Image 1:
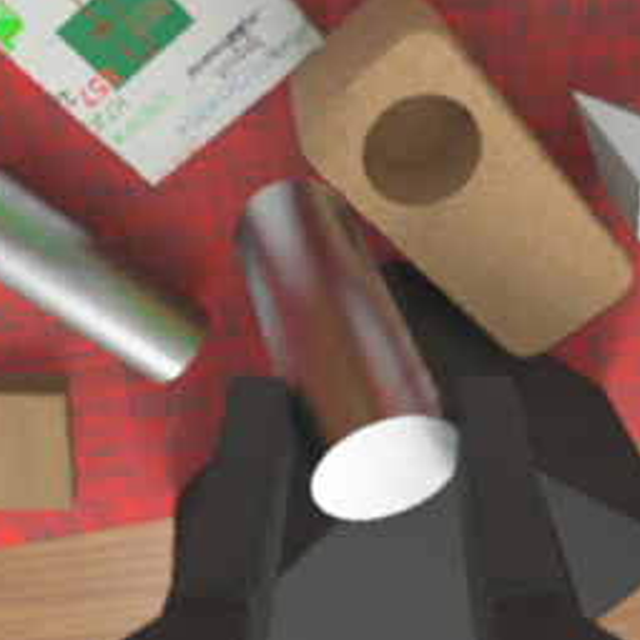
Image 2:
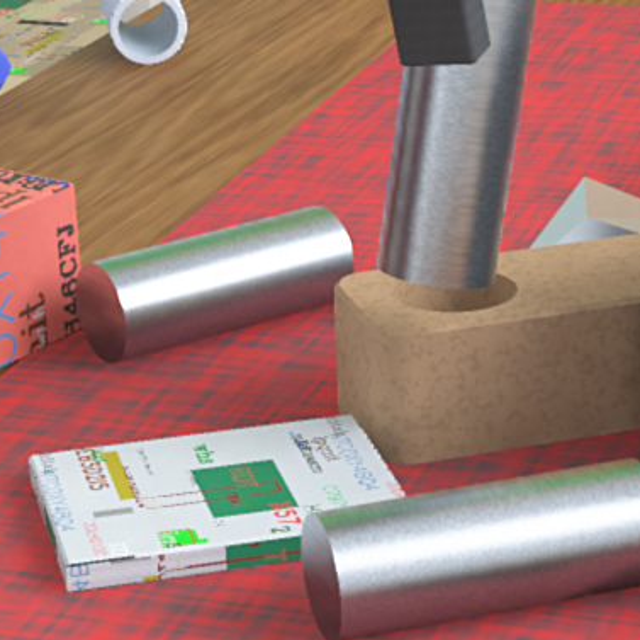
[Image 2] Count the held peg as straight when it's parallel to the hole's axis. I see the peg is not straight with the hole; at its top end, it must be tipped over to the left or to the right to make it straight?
It must be tipped to the left.
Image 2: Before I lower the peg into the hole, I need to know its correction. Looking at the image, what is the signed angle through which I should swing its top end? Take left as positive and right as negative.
9.1°
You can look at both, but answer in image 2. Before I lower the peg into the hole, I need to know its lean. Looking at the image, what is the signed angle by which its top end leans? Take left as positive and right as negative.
-9.1°
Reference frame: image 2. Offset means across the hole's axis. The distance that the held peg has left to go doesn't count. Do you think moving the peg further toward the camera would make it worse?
Yes
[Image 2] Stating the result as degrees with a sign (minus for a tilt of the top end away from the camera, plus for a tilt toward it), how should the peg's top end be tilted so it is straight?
+5.9°
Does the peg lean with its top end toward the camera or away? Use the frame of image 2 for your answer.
away
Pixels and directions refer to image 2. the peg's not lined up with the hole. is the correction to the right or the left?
to the right
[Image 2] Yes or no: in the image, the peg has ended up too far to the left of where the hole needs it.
Yes
